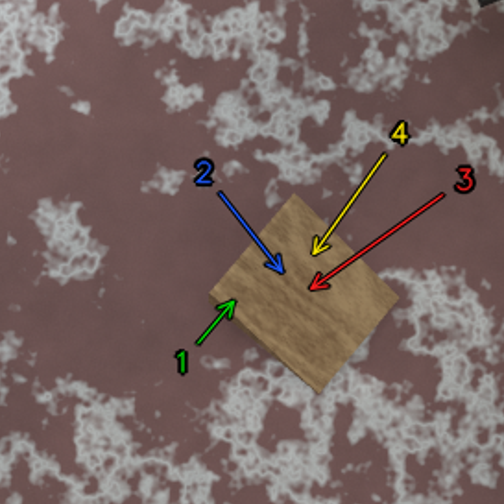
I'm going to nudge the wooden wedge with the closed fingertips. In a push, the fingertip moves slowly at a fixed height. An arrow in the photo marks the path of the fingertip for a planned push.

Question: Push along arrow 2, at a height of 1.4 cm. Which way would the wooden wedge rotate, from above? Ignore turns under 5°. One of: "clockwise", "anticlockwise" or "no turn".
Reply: no turn

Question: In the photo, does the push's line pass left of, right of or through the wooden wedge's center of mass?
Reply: Through it

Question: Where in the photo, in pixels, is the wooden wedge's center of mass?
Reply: (290, 284)

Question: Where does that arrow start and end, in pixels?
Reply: From (220, 193) to (281, 271)
